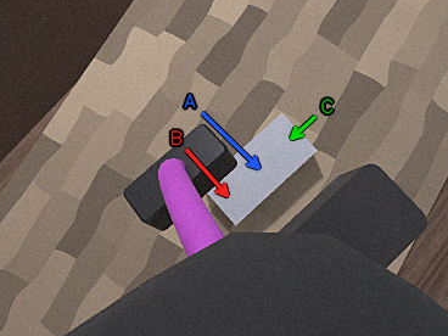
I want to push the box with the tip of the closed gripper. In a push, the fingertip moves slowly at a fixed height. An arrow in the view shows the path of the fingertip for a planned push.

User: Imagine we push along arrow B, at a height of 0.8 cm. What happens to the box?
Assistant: It slides, and turns counterclockwise by about 20° (seen from above).
